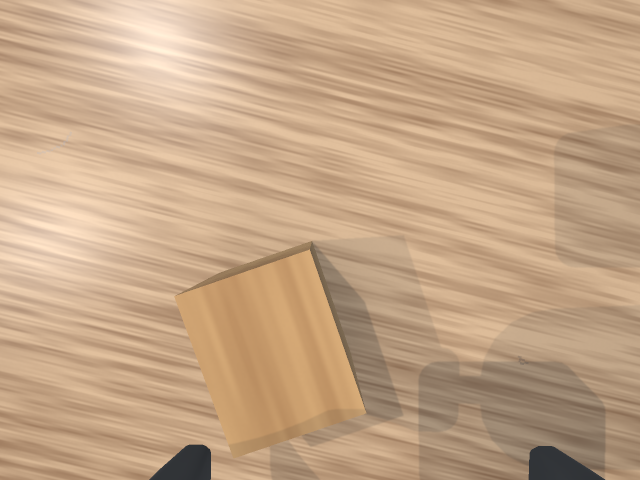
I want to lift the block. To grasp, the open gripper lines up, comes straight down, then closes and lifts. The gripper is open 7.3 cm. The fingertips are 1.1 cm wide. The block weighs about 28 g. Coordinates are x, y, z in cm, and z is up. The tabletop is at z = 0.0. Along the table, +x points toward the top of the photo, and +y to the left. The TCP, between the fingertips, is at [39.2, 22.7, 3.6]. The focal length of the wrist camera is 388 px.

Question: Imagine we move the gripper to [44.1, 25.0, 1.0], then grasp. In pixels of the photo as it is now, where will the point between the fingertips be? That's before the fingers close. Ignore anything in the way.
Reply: [280, 244]

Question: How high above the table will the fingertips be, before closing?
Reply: 1.0 cm

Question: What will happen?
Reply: It slips out as the fingers close.

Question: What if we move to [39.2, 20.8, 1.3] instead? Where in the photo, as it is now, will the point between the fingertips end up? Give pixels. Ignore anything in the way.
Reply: [424, 415]

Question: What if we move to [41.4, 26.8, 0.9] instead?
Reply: [219, 337]
